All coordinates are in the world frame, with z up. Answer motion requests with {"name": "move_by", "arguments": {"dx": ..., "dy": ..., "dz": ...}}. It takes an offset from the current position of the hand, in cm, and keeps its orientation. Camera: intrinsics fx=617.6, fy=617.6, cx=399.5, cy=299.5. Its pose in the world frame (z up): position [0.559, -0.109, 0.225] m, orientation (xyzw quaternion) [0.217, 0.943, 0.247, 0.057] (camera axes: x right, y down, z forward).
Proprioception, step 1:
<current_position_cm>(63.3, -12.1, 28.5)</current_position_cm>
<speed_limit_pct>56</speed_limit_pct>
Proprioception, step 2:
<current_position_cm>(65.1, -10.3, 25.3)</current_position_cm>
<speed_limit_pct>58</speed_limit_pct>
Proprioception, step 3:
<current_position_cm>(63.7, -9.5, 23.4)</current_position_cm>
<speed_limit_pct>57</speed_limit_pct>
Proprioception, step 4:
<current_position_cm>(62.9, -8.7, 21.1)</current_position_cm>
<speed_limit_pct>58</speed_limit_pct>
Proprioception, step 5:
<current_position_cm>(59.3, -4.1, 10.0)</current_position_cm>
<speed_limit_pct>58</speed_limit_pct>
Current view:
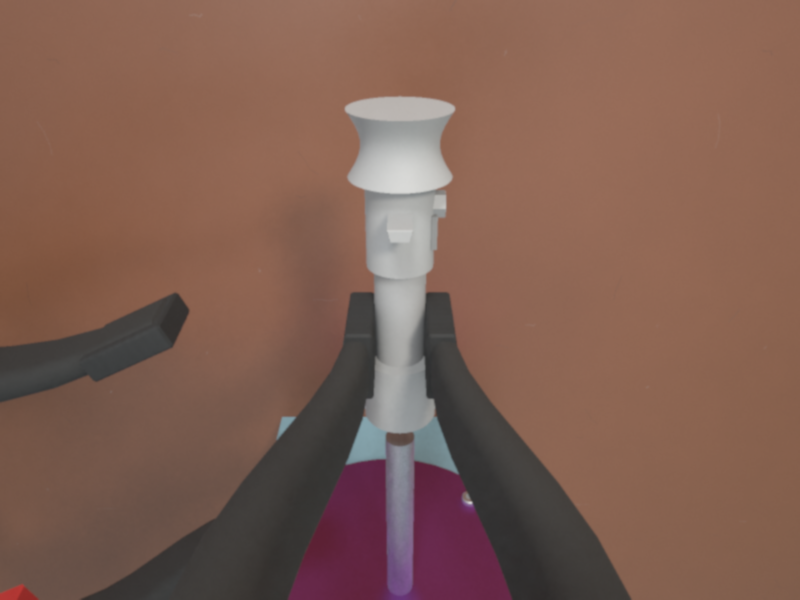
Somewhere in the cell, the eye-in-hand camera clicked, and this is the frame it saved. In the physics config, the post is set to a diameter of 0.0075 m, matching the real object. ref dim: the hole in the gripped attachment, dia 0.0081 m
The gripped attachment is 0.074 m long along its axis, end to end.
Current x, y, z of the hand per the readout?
(59.3, -4.1, 10.0)

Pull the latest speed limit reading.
58%

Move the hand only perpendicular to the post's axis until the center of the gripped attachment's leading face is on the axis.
{"name": "move_by", "arguments": {"dx": 0.0, "dy": 0.0, "dz": 0.0}}

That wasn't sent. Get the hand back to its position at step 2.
{"name": "move_by", "arguments": {"dx": 5.8, "dy": -6.2, "dz": 15.3}}
